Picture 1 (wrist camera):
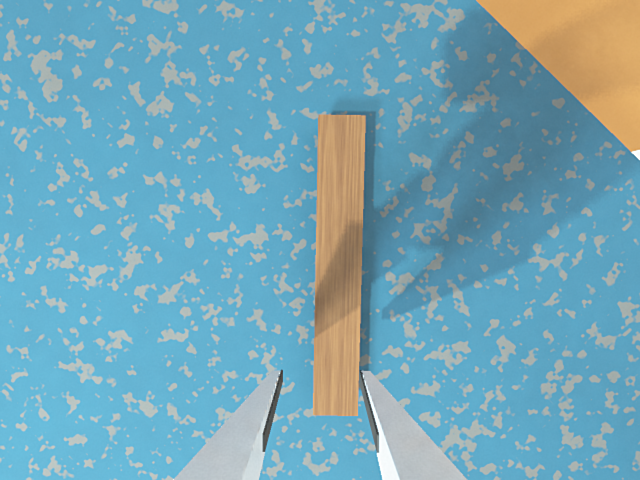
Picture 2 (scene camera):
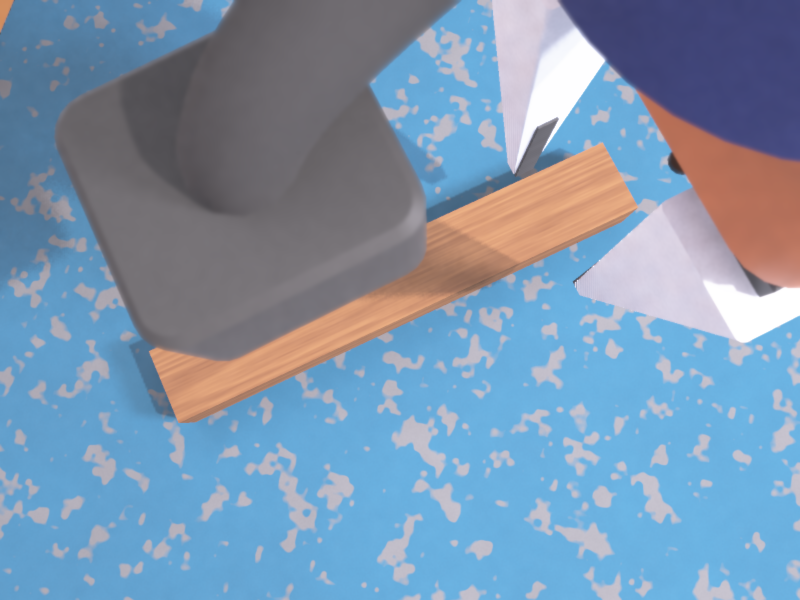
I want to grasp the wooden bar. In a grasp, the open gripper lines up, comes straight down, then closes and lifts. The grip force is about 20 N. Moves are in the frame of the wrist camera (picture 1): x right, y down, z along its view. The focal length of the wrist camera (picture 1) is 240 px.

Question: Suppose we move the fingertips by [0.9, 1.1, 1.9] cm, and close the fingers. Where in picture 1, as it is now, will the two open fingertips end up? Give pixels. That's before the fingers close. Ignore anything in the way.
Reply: [302, 376] and [369, 376]

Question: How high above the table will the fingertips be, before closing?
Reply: 2.3 cm

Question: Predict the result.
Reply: The fingers miss it, and close on air.
